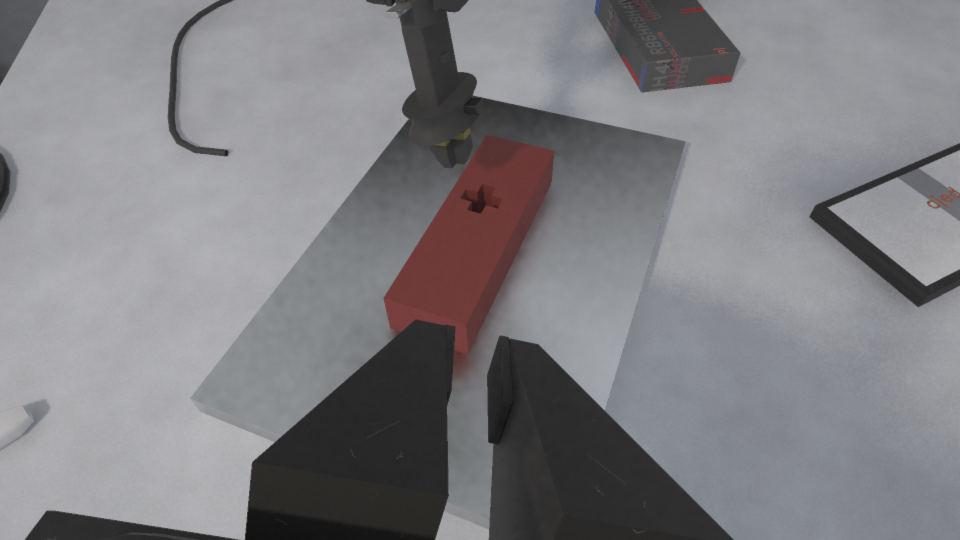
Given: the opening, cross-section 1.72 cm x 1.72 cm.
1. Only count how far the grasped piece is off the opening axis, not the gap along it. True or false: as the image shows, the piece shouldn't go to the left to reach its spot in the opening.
True
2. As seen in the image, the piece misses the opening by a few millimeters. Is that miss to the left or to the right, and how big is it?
To the left, 10.5 mm
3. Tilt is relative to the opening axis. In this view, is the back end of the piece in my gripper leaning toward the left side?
Yes
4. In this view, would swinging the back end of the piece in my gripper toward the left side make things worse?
Yes
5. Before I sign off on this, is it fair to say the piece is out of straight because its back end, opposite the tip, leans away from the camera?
Yes
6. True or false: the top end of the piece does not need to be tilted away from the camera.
True
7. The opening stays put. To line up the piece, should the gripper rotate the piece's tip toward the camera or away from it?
Rotate the tip 9.7° away from the camera.
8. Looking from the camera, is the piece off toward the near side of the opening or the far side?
Near side
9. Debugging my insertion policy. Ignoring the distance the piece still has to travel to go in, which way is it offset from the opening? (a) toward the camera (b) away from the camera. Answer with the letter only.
a
